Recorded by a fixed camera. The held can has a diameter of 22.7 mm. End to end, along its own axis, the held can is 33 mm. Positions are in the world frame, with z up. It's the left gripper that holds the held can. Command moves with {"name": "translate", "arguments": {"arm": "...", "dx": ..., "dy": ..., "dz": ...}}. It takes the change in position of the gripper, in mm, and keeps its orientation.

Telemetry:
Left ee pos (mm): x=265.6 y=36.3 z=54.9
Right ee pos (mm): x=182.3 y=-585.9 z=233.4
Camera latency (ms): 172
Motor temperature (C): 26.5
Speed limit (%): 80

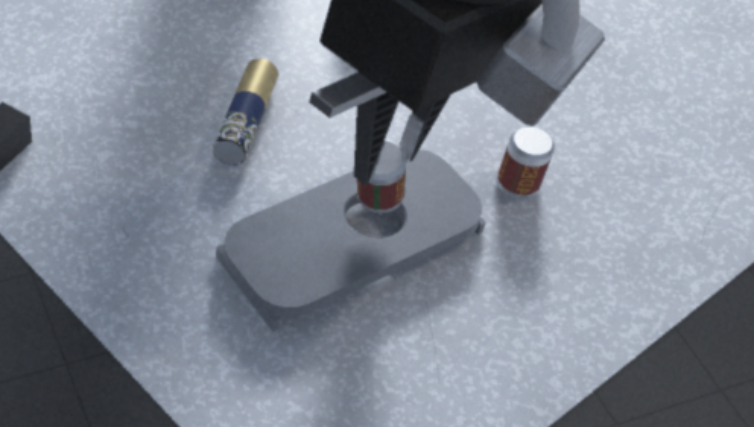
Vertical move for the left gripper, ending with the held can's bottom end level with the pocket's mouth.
{"name": "translate", "arguments": {"arm": "left", "dx": 0.0, "dy": 0.0, "dz": -14.4}}
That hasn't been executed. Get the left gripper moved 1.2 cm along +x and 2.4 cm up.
{"name": "translate", "arguments": {"arm": "left", "dx": 12.0, "dy": 0.0, "dz": 24.0}}
